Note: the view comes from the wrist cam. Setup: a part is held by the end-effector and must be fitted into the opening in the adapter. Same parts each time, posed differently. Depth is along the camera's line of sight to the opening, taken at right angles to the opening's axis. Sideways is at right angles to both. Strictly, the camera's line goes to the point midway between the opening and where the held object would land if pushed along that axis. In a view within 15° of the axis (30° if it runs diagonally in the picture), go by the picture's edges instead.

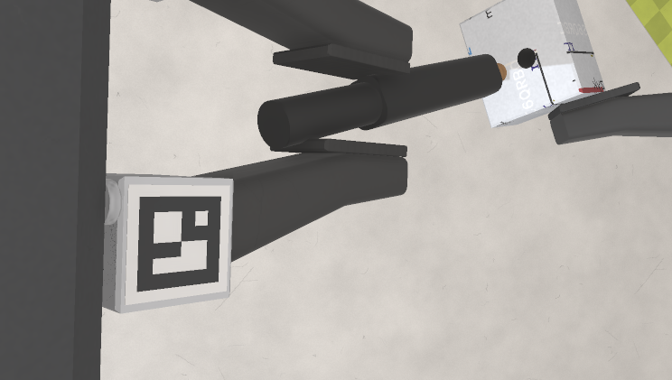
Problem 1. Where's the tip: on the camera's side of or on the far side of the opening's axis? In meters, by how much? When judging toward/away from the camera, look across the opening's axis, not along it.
0.0013 m to the far side

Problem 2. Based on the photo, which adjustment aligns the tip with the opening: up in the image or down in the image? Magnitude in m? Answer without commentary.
0.0039 m up

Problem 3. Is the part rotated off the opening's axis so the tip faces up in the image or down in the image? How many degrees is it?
6° up
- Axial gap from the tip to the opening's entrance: 0.0122 m

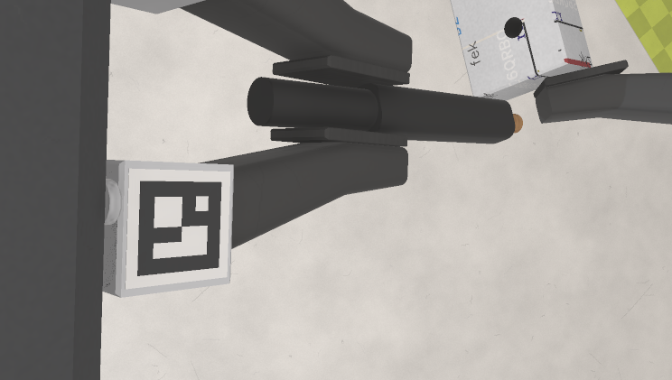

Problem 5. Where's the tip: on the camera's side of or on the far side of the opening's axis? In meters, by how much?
0.0088 m to the camera's side

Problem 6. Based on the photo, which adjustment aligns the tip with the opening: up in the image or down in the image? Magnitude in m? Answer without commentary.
0.0245 m up

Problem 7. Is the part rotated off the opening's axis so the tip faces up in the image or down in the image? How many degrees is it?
1° down
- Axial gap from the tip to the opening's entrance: 0.0056 m

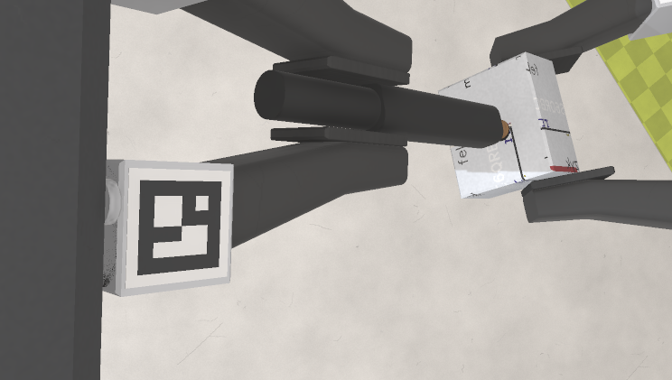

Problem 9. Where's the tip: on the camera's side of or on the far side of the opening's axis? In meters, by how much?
0.0013 m to the camera's side

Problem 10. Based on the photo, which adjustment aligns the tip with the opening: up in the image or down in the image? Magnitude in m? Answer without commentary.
0.0004 m down

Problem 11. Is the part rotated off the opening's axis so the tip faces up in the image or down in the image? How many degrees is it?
0°
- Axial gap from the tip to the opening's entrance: 0.0023 m

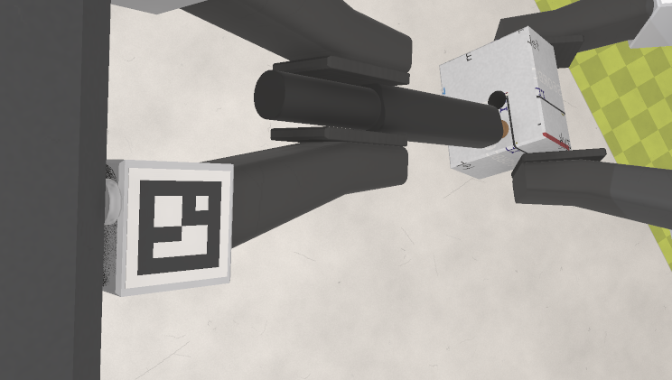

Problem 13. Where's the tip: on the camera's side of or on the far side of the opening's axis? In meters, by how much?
0.0065 m to the camera's side

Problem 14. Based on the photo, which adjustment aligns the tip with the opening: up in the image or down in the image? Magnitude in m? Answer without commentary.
0.0062 m up

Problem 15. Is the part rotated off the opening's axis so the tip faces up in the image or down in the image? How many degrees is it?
10° up
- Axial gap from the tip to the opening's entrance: 0.0009 m

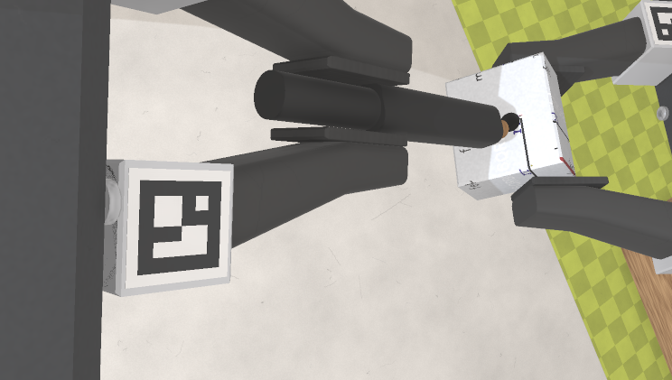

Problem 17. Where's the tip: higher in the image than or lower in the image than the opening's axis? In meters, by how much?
0.0035 m lower

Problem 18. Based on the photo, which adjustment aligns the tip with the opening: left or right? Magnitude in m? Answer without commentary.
0.0013 m right

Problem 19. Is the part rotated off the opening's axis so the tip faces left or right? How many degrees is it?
14° right
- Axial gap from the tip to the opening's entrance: 0.0046 m

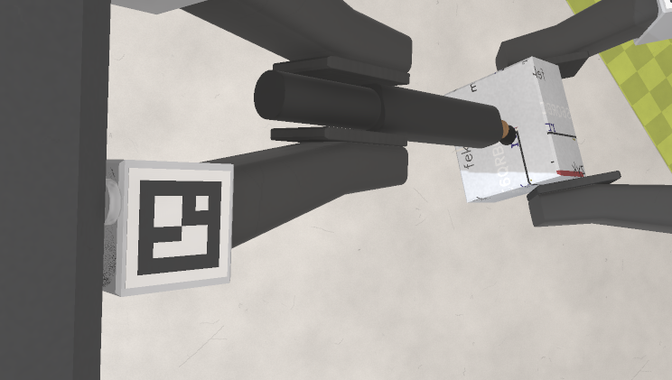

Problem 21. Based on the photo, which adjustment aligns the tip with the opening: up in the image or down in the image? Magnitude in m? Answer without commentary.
0.0012 m down

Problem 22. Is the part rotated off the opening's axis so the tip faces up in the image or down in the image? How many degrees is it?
0°
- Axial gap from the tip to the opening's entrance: 0.0036 m

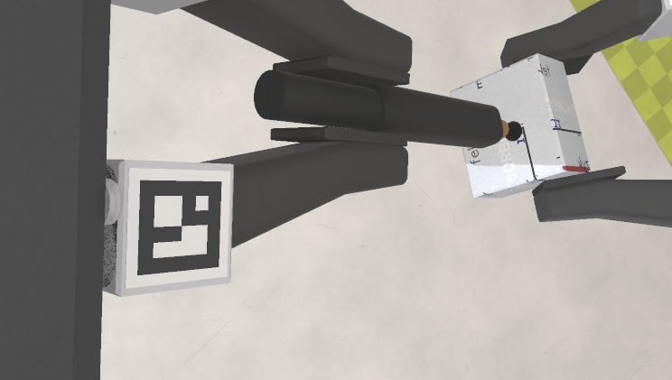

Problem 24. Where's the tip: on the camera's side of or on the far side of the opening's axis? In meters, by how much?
0.0000 m

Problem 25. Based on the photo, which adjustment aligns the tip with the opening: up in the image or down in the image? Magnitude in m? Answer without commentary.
0.0000 m

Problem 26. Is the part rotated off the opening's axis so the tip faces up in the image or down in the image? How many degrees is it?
0°
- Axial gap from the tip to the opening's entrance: 0.0064 m

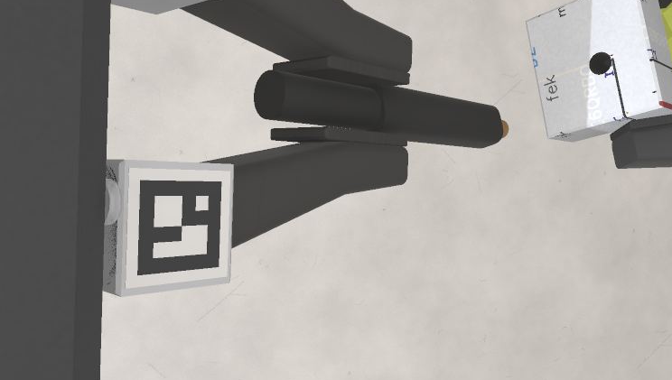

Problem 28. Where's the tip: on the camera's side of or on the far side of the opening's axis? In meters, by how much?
0.0184 m to the far side

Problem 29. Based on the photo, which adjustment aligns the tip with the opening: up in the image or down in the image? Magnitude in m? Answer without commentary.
0.0221 m up

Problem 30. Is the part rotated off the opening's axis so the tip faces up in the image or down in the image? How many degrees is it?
0°
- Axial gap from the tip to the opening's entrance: 0.0052 m
